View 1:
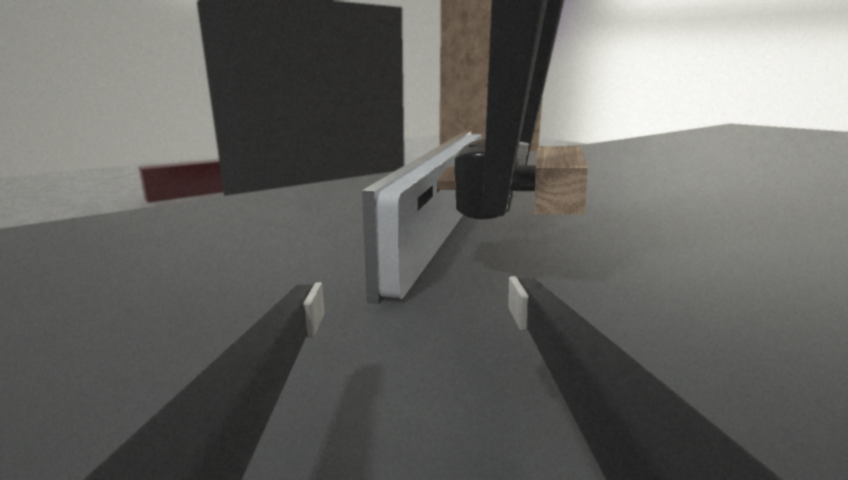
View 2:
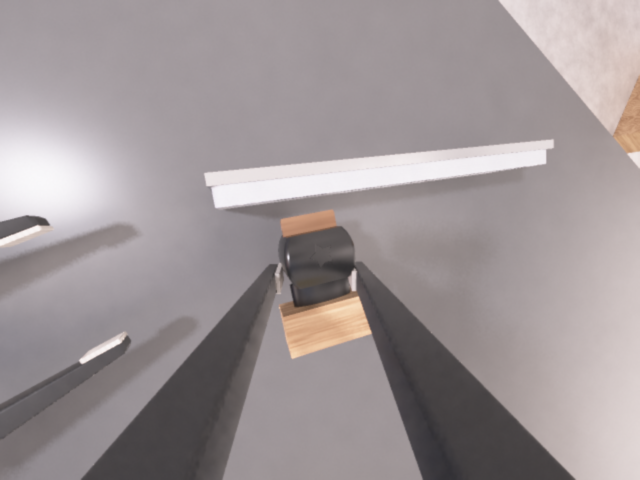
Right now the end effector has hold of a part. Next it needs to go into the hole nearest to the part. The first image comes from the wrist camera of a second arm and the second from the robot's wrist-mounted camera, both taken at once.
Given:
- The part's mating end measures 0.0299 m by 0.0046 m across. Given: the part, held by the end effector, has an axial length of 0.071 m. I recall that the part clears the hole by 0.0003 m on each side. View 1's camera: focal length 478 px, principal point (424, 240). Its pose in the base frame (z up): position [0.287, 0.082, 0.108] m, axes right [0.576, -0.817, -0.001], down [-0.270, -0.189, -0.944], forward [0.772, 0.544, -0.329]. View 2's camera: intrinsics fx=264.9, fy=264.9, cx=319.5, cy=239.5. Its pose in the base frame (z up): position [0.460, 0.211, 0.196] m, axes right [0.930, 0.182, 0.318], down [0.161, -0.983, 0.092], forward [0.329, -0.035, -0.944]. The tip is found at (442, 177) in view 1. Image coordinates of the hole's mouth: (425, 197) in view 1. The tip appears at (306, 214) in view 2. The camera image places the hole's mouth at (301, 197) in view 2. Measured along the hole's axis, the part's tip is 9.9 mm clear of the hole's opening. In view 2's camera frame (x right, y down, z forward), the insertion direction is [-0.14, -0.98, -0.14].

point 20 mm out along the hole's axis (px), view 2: (306, 230)
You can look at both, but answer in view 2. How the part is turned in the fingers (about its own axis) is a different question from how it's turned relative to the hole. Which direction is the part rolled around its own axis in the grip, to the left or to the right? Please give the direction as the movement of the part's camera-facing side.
right
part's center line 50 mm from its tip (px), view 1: (538, 177)
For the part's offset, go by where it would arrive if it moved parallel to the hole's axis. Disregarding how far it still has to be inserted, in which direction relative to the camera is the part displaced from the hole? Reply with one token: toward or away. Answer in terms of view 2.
toward
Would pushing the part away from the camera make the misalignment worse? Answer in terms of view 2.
No
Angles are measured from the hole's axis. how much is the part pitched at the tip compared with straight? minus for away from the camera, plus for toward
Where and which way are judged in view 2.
-2°
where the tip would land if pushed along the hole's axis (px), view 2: (304, 196)
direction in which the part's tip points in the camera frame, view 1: [-0.97, -0.03, 0.24]
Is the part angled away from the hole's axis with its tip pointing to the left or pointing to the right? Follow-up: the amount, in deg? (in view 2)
left, 2 deg
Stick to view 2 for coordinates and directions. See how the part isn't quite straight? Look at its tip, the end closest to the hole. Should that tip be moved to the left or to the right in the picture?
Right
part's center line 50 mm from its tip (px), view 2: (323, 301)
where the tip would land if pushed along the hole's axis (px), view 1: (424, 176)
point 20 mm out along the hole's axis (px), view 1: (461, 199)
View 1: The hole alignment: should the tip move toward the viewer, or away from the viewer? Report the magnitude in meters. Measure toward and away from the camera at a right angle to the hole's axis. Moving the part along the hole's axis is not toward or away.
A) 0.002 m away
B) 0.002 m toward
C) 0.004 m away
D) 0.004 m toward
C
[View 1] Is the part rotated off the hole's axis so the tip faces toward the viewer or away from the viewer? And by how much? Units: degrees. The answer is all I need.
toward, 1 deg
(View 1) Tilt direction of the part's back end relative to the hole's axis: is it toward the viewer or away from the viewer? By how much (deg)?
away, 1 deg
